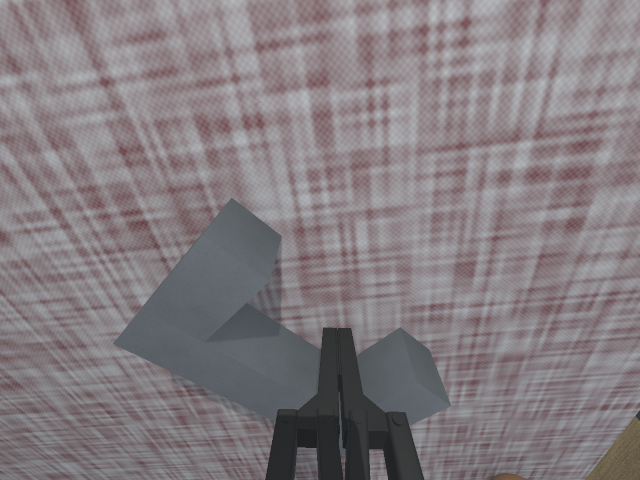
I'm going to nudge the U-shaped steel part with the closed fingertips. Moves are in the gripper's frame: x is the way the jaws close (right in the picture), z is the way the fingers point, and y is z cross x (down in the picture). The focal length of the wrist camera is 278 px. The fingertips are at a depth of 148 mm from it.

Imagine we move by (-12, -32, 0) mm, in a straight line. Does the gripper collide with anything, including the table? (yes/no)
no
